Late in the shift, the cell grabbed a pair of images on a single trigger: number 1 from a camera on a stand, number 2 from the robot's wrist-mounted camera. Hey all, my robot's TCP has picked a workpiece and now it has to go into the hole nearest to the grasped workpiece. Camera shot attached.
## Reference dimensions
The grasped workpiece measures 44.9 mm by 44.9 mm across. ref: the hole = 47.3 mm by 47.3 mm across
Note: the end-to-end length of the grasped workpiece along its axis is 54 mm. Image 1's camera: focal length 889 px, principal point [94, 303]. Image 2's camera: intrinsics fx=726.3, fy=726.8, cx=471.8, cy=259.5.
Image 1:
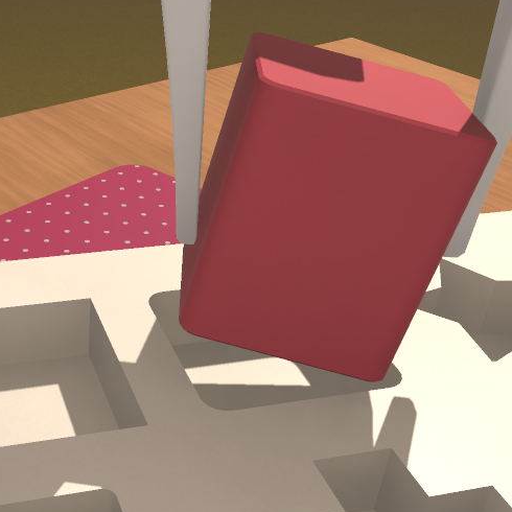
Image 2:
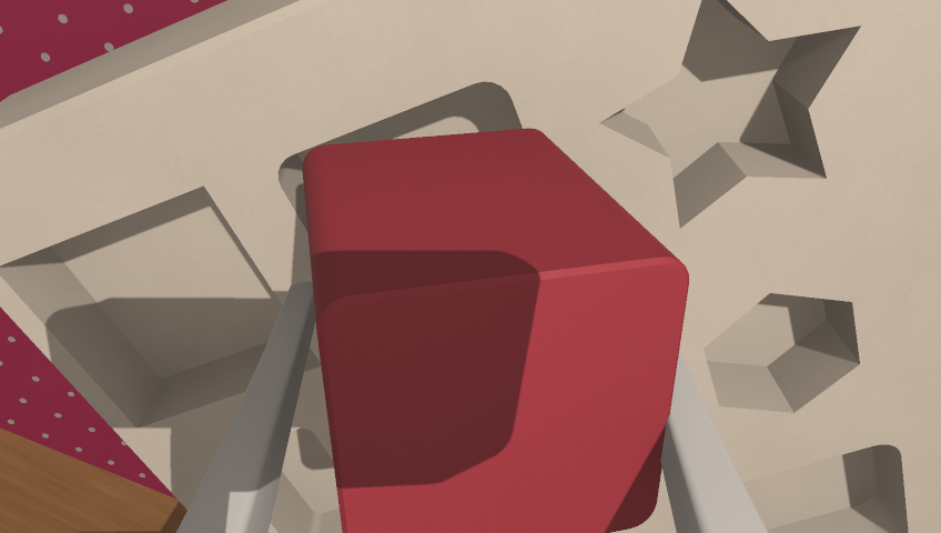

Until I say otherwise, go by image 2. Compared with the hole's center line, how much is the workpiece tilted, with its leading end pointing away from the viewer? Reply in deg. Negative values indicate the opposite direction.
5.1

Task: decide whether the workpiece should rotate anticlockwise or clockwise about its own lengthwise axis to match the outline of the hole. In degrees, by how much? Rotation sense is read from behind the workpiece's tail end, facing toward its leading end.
21.3° anticlockwise

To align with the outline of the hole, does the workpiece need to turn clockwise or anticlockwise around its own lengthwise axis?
Anticlockwise

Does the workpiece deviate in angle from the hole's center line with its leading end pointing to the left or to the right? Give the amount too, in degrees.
10.9° left

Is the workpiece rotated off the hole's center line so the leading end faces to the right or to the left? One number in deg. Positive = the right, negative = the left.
-10.9

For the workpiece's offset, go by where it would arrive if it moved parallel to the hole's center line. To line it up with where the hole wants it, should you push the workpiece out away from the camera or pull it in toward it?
Pull in

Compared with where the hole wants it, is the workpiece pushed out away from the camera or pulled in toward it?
Pushed out
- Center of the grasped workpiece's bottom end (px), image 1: [274, 308]
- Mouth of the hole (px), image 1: [268, 336]
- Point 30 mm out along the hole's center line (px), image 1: [287, 223]
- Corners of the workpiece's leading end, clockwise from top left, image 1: [185, 244], [352, 289], [382, 385], [180, 331]
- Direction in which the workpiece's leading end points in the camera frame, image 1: [-0.23, 0.84, 0.48]
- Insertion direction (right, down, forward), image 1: [-0.03, 0.84, 0.55]
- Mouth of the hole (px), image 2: [431, 223]
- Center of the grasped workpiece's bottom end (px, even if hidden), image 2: [432, 248]
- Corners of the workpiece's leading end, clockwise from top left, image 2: [303, 149], [545, 129], [537, 329], [329, 358]
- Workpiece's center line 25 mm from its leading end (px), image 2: [461, 315]
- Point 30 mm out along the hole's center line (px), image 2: [430, 312]
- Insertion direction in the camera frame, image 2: [-0.04, -0.53, 0.85]
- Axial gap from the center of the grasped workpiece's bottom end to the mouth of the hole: 8 mm
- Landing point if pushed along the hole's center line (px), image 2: [433, 227]
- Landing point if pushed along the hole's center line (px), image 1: [269, 338]

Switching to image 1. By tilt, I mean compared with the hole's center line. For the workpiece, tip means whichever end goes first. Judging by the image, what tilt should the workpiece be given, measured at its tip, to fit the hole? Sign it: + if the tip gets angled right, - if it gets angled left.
10.3°

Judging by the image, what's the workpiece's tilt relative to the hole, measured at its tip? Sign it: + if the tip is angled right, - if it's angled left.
-10.3°
